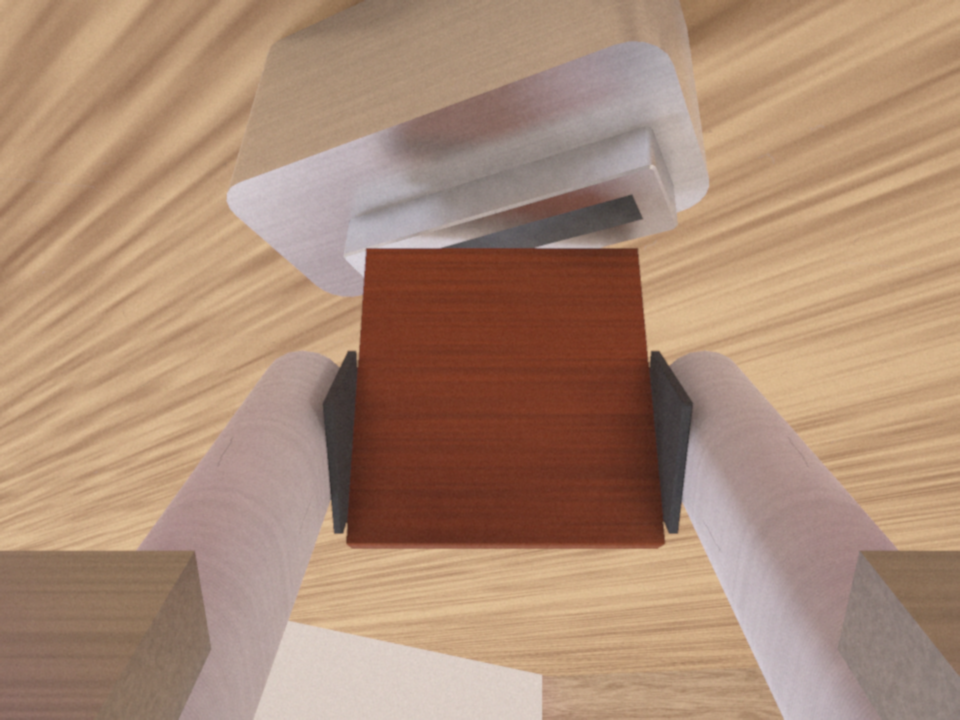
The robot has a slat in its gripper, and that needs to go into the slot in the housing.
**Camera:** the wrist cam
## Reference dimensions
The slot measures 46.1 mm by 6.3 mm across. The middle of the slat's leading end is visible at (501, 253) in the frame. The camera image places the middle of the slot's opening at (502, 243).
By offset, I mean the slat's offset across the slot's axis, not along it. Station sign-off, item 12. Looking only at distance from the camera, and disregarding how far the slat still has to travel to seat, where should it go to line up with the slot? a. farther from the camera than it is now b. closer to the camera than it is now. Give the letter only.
a
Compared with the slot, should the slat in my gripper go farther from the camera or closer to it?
It should go farther from the camera.
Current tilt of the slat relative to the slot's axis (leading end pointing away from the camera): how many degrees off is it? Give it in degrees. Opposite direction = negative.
-7.8
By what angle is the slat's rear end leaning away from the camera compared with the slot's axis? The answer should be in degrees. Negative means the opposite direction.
7.8
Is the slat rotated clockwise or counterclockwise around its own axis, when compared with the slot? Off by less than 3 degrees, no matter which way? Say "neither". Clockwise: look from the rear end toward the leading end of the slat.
Clockwise
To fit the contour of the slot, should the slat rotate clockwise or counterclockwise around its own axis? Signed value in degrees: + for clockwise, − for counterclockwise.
-26.5
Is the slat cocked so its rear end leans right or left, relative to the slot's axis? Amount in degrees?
Right, 2.6 degrees
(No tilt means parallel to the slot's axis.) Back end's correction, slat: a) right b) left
b
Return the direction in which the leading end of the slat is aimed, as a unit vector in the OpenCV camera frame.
[0.00, -0.93, 0.38]
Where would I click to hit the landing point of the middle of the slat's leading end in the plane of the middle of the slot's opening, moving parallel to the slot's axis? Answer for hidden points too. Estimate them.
(502, 238)
